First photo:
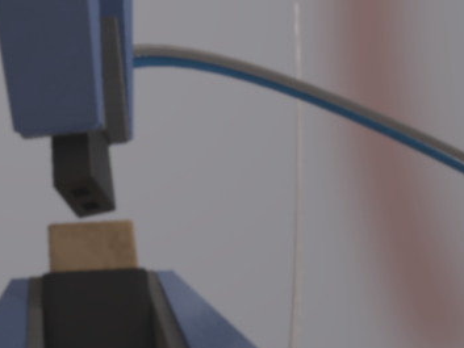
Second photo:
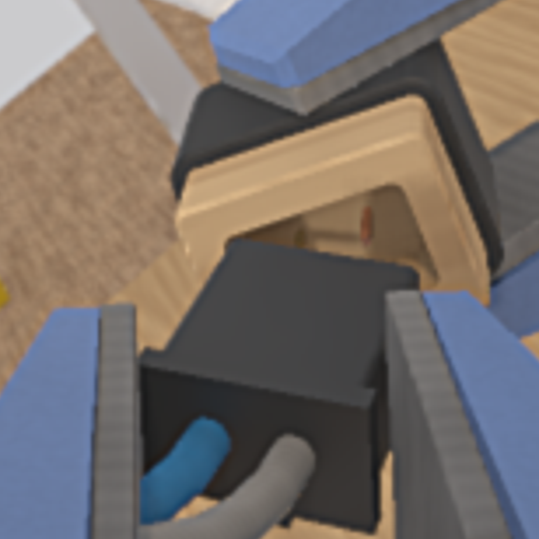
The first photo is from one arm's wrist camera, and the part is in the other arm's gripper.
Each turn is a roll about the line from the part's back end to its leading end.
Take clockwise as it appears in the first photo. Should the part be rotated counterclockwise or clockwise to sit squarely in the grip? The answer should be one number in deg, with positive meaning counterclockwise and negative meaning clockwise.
2
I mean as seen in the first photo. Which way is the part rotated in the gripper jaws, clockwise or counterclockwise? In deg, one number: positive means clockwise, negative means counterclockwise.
2
